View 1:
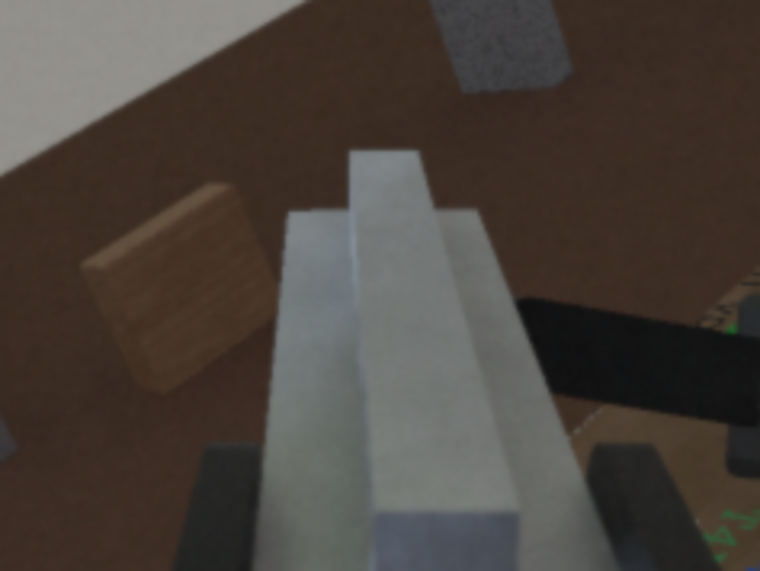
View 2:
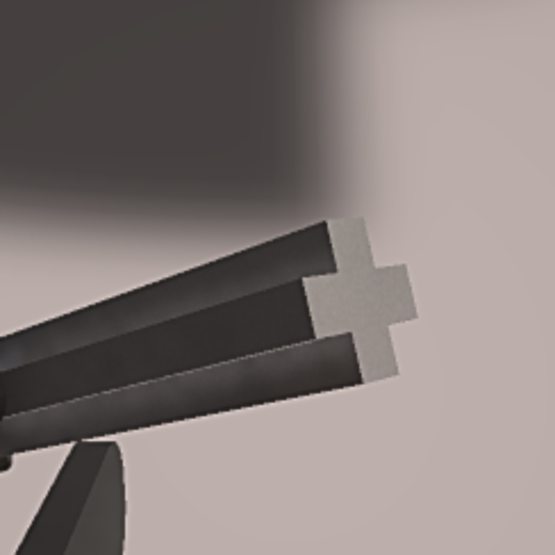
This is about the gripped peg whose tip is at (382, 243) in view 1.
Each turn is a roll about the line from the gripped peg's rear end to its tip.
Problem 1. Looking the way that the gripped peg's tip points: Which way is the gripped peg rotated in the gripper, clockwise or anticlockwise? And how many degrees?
0.0°
